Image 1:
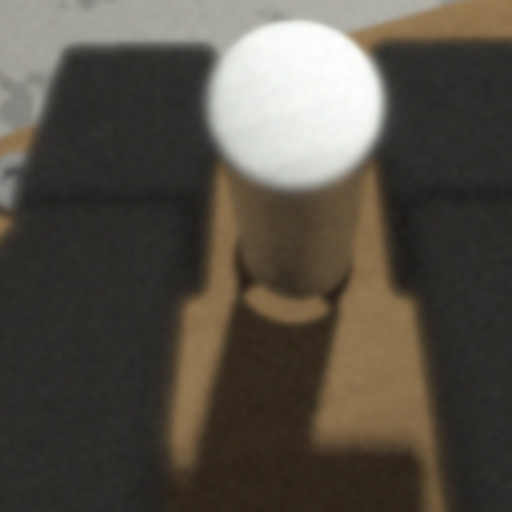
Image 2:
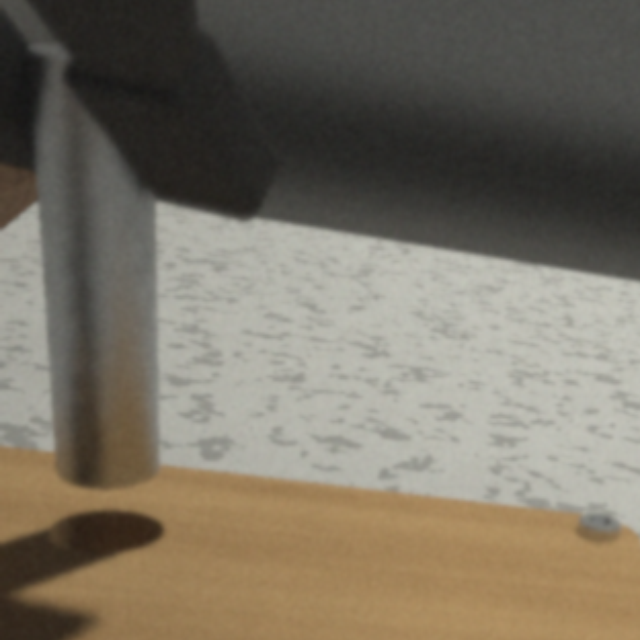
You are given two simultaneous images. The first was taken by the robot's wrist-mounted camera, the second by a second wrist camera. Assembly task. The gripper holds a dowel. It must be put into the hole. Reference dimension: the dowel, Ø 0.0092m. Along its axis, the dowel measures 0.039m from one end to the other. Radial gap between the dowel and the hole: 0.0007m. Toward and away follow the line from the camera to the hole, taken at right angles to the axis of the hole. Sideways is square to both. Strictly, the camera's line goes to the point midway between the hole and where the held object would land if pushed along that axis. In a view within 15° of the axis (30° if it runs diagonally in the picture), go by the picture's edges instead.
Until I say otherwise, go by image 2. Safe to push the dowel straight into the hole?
No. Tilt the dowel's top 3° to the right and 6° away from the viewer, pivoting on its tip. Shift the dowel 1.0 mm away from the viewer. Then push it straight in.
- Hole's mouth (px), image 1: (292, 260)
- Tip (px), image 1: (297, 243)
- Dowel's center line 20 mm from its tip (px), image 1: (296, 185)
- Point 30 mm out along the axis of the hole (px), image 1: (277, 129)
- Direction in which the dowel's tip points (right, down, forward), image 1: [0.05, 0.43, 0.90]
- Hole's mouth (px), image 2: (107, 530)
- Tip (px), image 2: (109, 467)
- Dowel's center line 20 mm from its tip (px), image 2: (101, 276)
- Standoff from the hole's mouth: 7.5 mm
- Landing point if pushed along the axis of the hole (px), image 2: (108, 534)
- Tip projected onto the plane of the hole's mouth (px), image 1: (300, 269)
